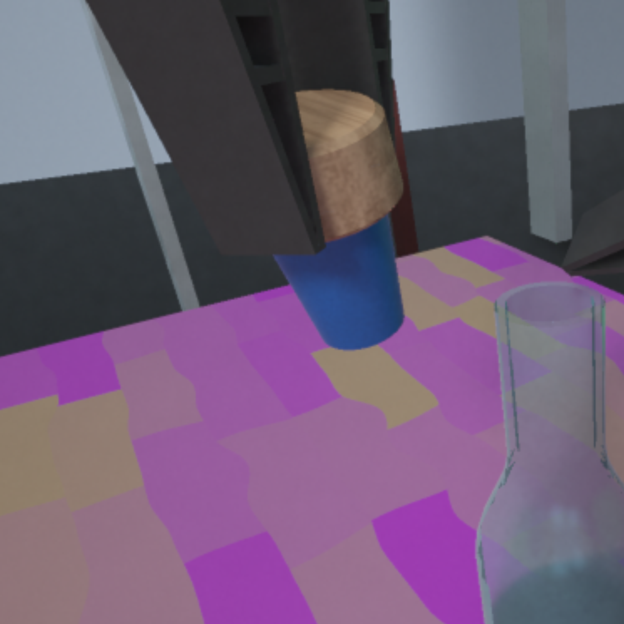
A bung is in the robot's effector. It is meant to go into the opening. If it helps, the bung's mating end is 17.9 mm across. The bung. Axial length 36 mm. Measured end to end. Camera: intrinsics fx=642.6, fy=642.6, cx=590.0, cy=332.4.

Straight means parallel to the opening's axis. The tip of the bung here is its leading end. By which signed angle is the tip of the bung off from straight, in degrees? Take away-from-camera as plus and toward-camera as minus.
+12°
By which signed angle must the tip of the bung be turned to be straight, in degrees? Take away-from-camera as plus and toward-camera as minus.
-12°
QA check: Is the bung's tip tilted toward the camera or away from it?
The tip is tilted 12° away from the camera.
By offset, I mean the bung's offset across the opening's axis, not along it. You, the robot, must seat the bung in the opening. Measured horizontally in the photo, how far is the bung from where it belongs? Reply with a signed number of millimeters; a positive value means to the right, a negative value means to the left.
-35 mm
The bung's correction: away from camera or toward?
Away from the camera.
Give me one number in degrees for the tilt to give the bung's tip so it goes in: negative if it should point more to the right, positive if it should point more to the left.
+5°
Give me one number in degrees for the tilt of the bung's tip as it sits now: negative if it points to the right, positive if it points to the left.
-5°
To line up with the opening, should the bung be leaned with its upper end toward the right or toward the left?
Its upper end should be leaned toward the right.
